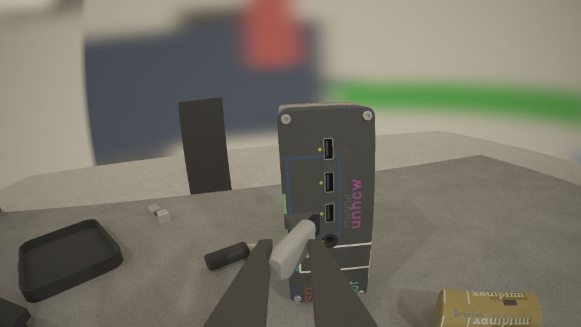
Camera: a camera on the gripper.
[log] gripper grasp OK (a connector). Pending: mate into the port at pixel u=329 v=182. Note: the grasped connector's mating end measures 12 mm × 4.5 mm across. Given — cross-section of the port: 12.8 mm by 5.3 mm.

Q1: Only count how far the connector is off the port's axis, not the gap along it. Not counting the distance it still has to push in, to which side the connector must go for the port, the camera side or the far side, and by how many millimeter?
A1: To the camera side, 13 mm.

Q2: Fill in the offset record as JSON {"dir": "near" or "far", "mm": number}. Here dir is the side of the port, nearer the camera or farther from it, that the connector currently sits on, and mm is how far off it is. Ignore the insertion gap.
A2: {"dir": "far", "mm": 13}

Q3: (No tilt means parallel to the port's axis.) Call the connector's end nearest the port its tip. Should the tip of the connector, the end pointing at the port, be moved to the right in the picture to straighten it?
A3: No

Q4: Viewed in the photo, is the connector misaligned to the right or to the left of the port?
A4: Left

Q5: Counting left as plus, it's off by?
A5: 14 mm
